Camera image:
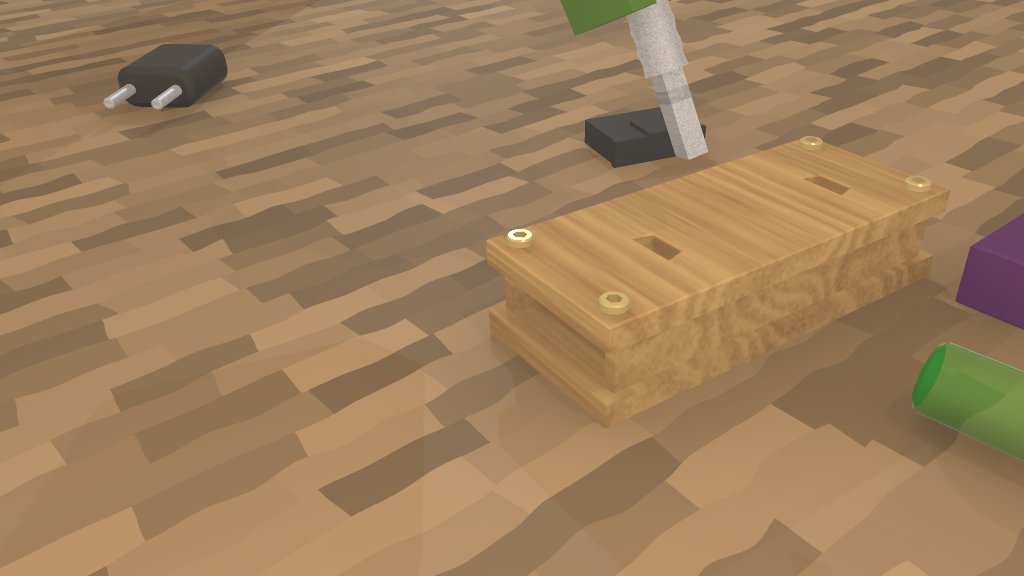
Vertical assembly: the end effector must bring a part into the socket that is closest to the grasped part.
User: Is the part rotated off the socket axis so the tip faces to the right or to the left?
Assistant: right

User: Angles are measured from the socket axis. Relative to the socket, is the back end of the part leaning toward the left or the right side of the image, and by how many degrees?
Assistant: Toward the left side, 21.8 degrees

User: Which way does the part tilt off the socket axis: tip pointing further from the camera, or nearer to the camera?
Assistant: nearer

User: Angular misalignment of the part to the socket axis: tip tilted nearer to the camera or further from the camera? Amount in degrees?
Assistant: 13.9° nearer

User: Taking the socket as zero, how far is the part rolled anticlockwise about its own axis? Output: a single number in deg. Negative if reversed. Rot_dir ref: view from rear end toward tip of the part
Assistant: -26.9

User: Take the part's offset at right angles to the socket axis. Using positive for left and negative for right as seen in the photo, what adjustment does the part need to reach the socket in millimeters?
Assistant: +5.6 mm

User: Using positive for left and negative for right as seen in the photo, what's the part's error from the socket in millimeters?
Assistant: -5.6 mm

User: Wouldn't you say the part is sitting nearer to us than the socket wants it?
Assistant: No
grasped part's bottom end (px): [692, 154]
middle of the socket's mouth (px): [658, 244]
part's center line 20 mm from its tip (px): [664, 63]
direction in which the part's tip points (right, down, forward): [0.34, 0.92, 0.21]

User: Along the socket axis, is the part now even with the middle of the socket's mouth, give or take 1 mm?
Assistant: no
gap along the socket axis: 19.2 mm
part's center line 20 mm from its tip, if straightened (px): [701, 61]
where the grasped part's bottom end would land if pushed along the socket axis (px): [685, 234]
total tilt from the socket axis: 25.7°
